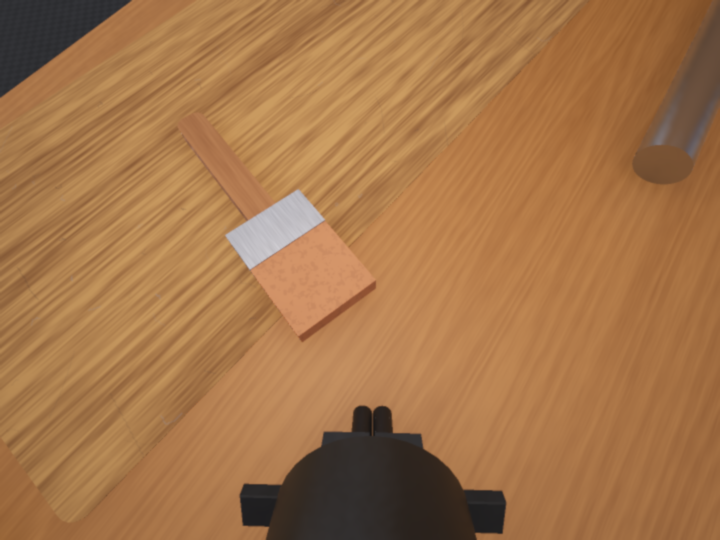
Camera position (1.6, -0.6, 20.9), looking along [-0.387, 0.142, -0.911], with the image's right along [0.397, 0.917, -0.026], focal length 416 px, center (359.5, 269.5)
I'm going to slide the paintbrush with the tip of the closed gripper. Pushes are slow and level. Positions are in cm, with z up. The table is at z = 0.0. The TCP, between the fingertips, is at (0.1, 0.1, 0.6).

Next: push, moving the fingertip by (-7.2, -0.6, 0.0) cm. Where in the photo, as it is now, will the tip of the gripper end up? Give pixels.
(305, 291)

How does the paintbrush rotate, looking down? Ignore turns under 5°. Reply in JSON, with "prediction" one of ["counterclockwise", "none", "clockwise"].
{"prediction": "none"}
